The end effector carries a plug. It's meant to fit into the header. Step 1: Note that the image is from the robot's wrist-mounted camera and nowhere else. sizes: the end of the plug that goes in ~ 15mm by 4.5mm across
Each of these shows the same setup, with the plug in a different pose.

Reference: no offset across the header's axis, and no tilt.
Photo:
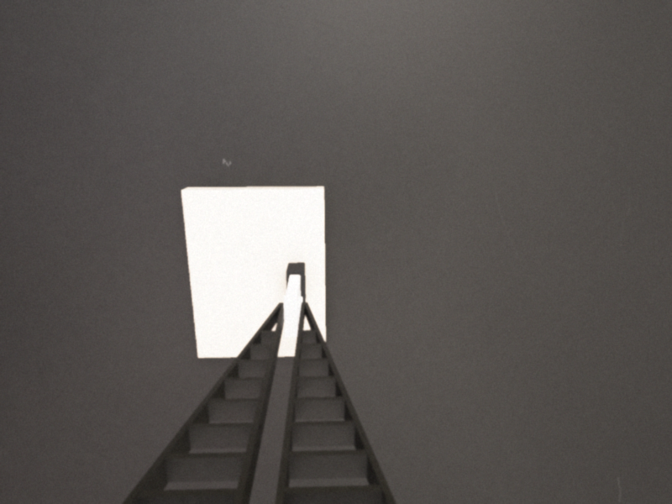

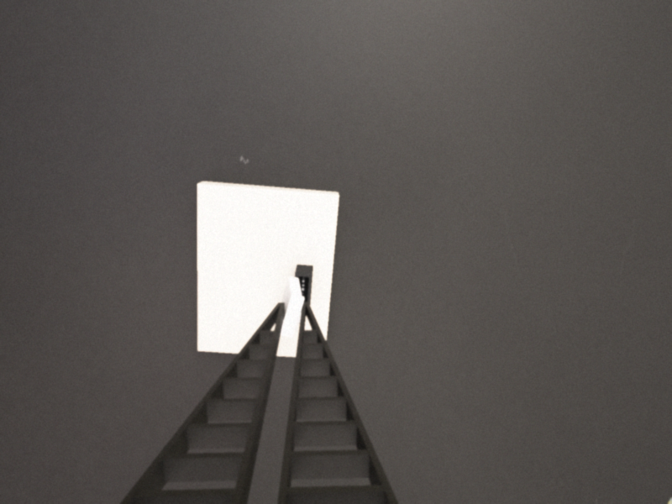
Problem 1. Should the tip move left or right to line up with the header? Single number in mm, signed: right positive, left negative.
6.0

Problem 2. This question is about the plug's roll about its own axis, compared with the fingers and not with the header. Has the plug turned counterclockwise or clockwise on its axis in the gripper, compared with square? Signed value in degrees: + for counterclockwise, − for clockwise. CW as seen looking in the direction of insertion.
-17

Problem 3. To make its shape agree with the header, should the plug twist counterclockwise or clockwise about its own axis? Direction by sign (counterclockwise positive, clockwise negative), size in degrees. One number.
13

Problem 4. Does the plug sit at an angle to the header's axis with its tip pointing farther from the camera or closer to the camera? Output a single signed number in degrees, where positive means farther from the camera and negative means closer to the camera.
4
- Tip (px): [289, 292]

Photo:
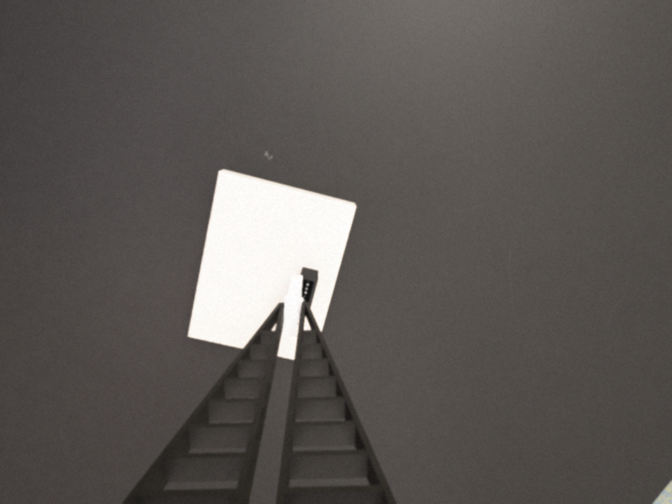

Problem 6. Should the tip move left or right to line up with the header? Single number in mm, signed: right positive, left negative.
4.0

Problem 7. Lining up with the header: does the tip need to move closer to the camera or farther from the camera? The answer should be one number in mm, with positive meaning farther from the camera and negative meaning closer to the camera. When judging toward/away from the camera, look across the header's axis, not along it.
2.7

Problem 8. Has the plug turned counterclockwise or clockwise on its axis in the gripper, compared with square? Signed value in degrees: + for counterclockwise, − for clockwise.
-4

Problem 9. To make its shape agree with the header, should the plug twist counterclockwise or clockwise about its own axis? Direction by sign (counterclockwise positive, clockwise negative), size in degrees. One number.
-11

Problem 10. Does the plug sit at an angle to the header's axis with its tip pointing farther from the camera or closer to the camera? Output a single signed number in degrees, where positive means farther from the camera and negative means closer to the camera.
0
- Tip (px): [296, 290]

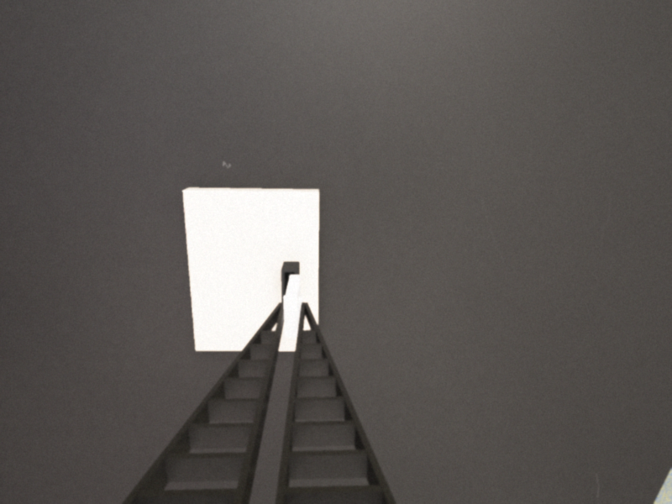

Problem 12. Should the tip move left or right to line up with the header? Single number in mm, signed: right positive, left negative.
-2.9

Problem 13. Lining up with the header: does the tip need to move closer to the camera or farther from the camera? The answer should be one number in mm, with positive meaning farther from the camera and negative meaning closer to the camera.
3.2

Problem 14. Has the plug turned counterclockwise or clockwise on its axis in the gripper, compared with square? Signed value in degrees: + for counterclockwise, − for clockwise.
0

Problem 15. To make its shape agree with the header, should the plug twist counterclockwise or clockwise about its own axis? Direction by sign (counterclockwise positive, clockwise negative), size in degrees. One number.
-1

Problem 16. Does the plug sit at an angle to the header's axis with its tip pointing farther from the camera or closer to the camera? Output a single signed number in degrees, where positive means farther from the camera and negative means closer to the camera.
0
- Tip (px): [295, 290]

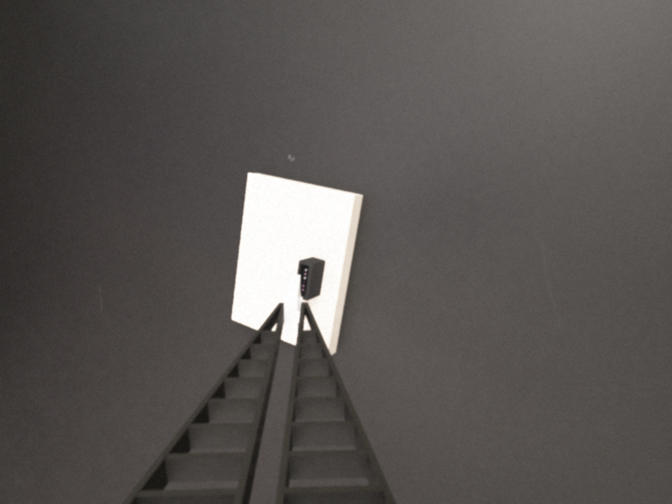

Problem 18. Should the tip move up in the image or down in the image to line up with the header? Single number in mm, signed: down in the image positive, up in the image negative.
-3.2

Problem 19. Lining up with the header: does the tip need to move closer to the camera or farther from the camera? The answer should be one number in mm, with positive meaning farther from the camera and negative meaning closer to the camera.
3.0

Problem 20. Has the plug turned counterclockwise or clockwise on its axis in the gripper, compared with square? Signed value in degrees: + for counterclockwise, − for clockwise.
-1

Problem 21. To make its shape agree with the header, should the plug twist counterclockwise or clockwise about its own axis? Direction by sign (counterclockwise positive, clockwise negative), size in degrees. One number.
-8

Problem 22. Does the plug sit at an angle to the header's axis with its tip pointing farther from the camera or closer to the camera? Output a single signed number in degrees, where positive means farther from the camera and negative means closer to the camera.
25
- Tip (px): [295, 290]

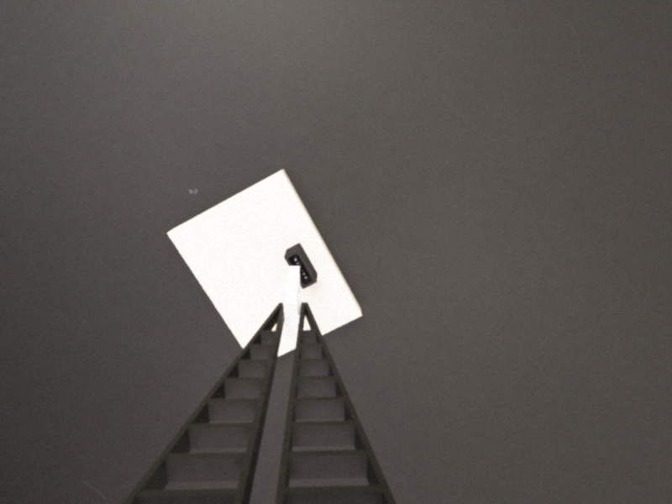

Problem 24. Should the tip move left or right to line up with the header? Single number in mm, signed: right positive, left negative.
1.7

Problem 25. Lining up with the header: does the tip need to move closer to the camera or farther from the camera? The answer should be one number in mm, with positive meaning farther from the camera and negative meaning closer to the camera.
-1.4

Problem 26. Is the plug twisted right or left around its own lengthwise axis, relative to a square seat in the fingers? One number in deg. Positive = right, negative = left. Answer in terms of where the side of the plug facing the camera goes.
0

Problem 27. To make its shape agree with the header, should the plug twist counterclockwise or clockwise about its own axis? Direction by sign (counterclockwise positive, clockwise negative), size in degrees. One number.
28

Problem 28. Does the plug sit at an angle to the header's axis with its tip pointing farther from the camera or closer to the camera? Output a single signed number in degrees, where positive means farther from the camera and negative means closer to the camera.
-13
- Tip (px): [294, 280]

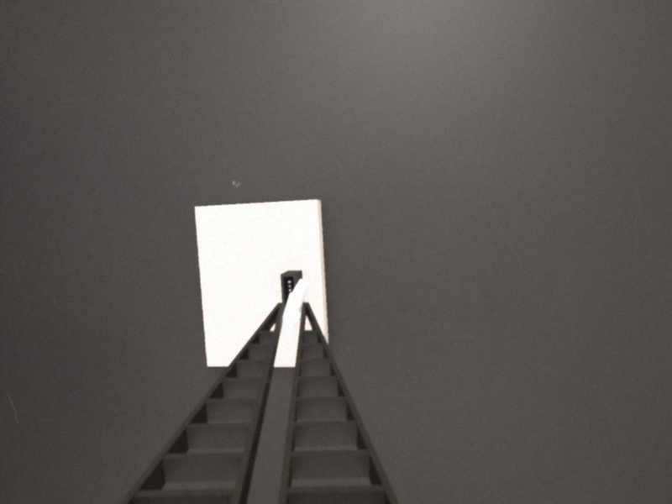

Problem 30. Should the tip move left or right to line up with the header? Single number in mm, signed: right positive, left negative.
-7.6

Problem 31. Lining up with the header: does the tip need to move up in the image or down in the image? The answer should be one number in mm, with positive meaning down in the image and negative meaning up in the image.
0.6

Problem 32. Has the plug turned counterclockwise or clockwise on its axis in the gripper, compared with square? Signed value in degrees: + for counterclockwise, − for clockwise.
-18

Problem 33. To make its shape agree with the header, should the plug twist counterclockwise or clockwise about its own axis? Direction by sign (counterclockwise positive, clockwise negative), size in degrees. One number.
21

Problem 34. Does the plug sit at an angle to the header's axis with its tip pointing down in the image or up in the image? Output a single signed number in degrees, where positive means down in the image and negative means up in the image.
-5
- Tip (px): [300, 295]

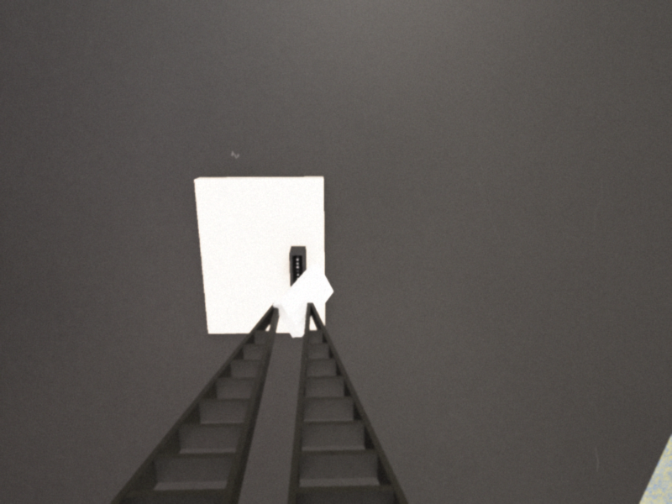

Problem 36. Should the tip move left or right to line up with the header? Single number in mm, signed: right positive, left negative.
-11.8

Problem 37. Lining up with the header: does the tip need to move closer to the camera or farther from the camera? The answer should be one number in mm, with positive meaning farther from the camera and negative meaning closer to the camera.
6.3

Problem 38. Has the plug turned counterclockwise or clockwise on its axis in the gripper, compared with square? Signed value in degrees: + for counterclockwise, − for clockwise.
30

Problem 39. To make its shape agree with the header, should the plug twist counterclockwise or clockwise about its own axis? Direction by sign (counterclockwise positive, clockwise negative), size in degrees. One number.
-24

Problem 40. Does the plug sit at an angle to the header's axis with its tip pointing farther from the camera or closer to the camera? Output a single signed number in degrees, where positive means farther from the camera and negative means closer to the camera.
-24
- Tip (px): [322, 278]
